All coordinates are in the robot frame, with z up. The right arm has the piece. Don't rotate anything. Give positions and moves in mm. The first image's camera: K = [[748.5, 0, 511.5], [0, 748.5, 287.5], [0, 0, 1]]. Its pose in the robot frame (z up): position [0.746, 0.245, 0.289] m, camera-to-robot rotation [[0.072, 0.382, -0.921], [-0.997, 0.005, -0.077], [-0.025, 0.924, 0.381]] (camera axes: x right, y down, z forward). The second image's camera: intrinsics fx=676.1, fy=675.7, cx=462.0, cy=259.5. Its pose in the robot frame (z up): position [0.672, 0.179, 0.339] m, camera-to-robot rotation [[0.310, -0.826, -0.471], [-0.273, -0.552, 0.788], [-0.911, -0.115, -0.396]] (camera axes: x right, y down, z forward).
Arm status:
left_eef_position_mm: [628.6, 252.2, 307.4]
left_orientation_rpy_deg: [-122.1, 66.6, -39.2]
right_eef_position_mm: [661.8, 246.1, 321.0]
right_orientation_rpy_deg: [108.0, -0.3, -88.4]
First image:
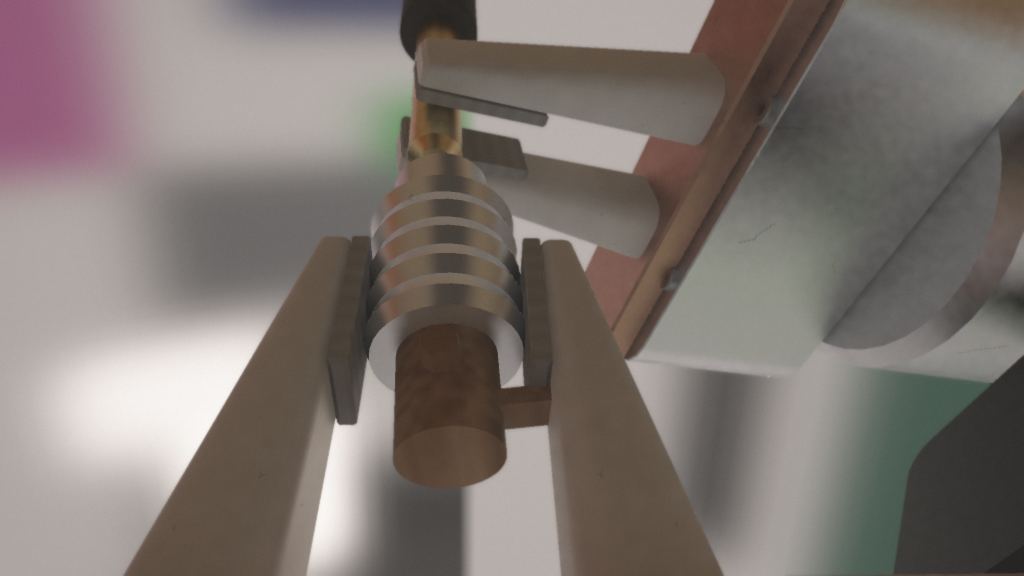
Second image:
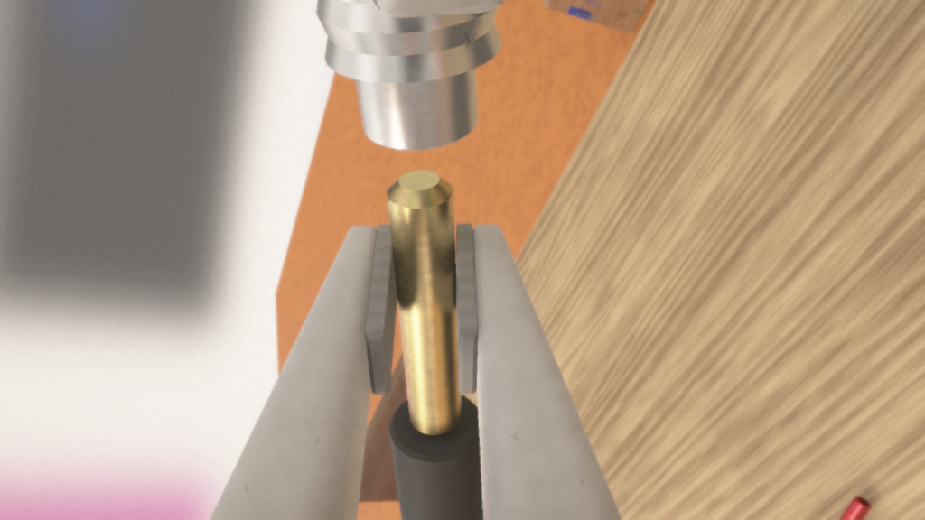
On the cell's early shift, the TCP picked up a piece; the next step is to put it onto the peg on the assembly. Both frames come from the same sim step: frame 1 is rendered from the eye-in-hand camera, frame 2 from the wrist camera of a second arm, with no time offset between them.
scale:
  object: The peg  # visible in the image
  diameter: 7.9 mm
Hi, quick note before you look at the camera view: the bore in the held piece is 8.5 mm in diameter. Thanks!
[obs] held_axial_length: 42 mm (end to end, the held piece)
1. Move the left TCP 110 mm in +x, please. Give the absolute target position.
[738.6, 252.2, 307.4]

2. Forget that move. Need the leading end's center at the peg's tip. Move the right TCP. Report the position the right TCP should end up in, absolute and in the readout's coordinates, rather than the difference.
[654.7, 247.1, 318.9]

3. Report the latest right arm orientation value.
[108.0, -0.3, -88.4]
